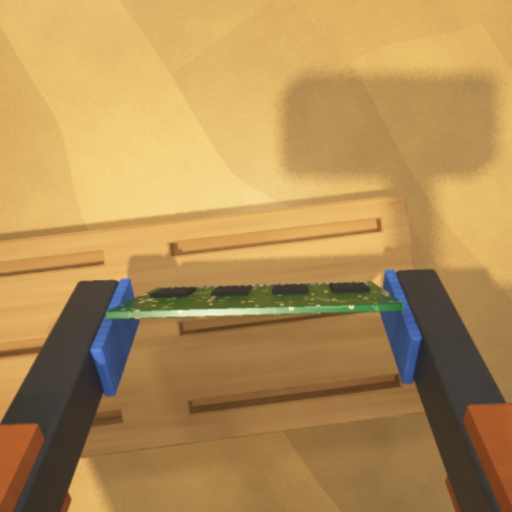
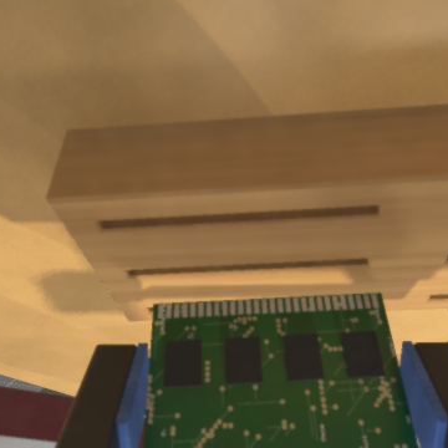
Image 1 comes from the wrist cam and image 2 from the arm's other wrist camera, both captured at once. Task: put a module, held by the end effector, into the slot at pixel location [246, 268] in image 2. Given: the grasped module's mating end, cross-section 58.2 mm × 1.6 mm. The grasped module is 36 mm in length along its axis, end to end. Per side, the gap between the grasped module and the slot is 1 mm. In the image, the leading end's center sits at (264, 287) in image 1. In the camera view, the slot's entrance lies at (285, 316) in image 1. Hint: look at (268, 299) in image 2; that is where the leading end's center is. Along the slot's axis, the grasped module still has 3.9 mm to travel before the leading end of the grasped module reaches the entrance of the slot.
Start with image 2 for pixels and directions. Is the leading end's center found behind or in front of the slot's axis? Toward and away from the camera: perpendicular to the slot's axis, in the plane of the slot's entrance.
Behind
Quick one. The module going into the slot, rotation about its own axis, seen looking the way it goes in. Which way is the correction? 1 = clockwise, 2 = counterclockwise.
2
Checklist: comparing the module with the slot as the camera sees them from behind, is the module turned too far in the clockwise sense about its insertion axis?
Yes
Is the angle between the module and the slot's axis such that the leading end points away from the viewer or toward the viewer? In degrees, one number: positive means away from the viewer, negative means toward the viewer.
-1
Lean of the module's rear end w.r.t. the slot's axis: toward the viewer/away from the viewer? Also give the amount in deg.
1° away
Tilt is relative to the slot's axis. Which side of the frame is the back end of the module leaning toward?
Right
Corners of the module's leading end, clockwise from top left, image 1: (161, 287), (367, 281), (368, 287), (162, 292)
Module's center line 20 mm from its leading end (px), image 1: (259, 298)
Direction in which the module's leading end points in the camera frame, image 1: [0.01, 0.01, 1.00]
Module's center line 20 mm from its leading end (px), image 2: (275, 382)
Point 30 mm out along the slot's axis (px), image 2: (247, 400)
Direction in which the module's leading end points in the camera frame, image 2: [-0.05, -0.76, 0.65]
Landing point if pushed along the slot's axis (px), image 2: (267, 284)
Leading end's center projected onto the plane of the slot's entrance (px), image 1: (264, 285)
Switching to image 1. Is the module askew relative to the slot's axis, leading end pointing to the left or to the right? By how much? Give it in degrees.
3° right
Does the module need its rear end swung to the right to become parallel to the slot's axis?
Yes
